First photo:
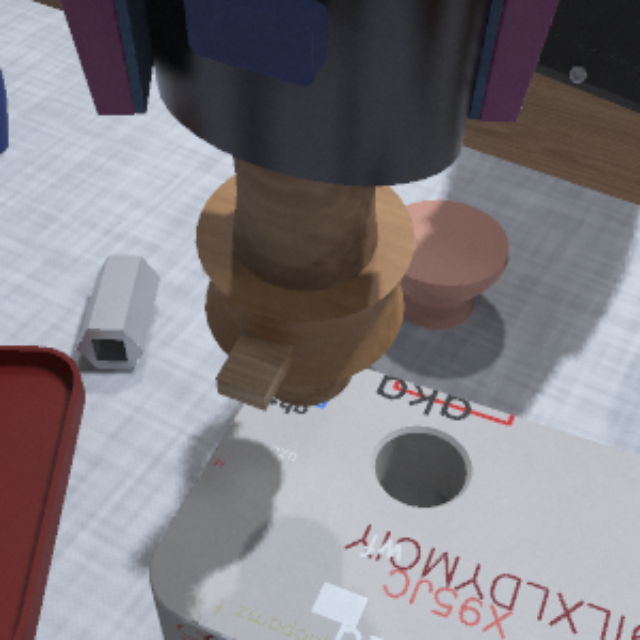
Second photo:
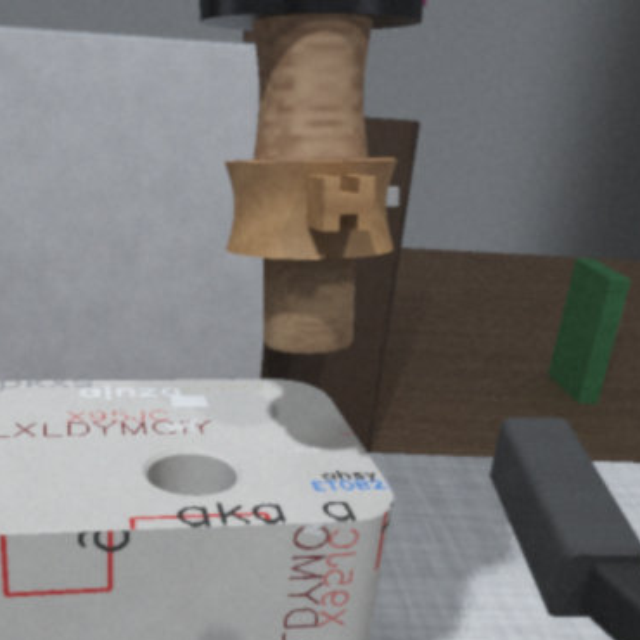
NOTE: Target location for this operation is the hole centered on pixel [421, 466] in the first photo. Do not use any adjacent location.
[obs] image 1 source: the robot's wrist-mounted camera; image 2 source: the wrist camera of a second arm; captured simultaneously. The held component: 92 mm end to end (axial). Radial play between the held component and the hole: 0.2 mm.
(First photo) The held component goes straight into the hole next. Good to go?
No. Tilt the held component's rear end 8° to the far side, pivoting on its tip. Shift the held component 24.4 mm right and 1.3 mm to the near side. Then guide it straight in.
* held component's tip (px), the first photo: [304, 365]
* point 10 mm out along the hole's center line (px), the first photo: [426, 436]
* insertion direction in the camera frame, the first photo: [-0.02, 0.65, 0.76]
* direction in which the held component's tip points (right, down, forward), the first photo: [-0.02, 0.53, 0.85]
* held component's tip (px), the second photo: [307, 343]
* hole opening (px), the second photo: [192, 470]
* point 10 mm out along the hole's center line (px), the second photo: [194, 427]
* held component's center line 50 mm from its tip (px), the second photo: [311, 85]
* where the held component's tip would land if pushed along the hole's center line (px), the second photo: [295, 454]
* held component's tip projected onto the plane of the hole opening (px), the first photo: [303, 450]

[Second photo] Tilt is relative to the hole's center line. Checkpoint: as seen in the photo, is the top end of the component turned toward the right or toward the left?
left
